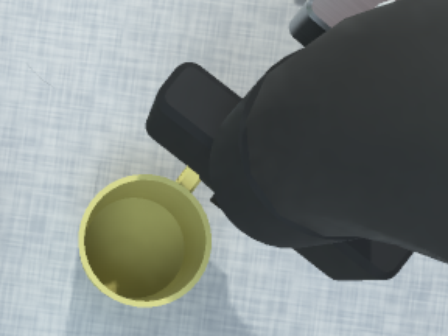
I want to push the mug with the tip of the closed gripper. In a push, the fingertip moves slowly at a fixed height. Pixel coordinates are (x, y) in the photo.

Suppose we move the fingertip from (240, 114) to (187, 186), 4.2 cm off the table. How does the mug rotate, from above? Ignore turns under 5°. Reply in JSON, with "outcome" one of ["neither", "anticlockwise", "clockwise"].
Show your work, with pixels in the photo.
In the photo, it goes mostly down.
The center of mass is at (143, 238).
The push's line passes through the center of mass.
Pushing down, through the center of mass, slides it with almost no turn.
Answer: {"outcome": "neither"}
